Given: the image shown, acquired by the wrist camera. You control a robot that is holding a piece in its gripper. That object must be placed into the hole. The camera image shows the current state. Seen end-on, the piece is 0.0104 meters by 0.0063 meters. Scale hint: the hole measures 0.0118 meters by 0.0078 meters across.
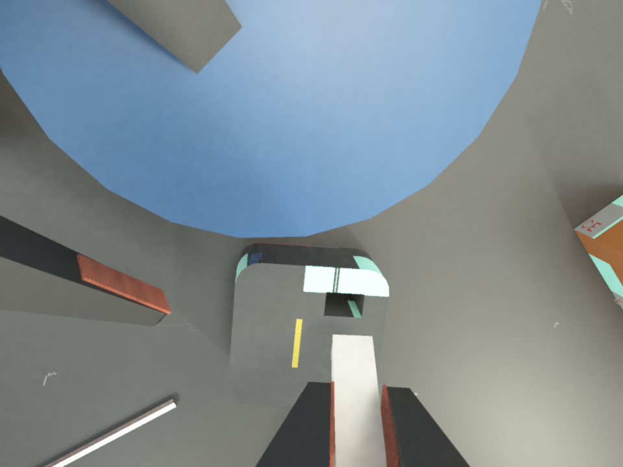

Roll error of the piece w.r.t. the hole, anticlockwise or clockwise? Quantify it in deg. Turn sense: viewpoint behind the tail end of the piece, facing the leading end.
3.8 degrees anticlockwise
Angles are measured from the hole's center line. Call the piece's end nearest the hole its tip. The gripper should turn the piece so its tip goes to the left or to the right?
So the tip goes to the left.
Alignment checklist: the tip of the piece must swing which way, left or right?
left
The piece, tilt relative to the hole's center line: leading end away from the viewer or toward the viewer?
toward
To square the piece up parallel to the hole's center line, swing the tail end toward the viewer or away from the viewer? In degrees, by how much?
12.9 degrees toward
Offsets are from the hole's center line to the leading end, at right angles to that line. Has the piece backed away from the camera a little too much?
Yes
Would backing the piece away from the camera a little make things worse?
Yes
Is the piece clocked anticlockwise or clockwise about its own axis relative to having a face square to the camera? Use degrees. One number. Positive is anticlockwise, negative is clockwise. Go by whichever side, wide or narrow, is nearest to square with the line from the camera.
-7.4
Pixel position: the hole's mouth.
(344, 304)
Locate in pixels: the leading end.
(351, 344)
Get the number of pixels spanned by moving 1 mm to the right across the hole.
3.3
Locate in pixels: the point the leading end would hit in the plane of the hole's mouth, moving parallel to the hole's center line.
(339, 310)
